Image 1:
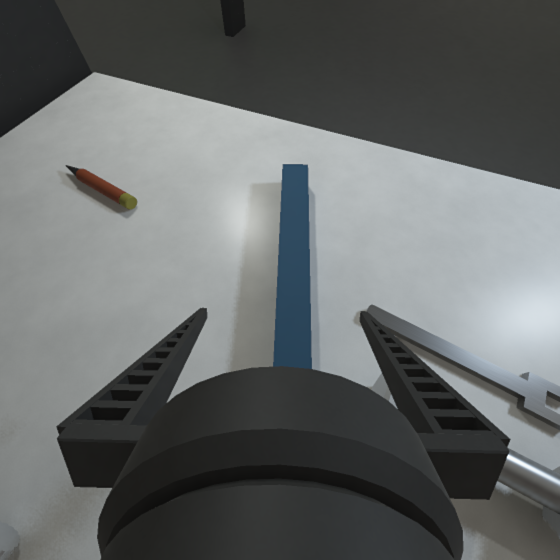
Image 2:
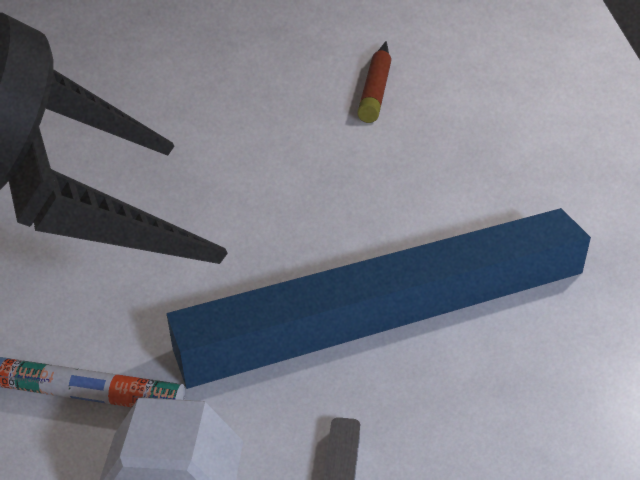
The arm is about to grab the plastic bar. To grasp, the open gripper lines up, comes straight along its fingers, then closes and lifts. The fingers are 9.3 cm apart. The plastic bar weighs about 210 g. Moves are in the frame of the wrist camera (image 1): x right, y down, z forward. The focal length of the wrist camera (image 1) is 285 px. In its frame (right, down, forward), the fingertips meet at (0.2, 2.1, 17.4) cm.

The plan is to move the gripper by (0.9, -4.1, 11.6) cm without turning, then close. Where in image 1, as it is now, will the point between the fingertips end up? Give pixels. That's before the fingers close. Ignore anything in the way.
(290, 259)

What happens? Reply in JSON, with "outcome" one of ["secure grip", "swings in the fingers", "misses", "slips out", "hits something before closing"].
{"outcome": "secure grip"}

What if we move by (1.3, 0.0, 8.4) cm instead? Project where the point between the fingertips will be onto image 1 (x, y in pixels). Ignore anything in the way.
(297, 303)

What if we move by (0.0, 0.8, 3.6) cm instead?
(282, 319)
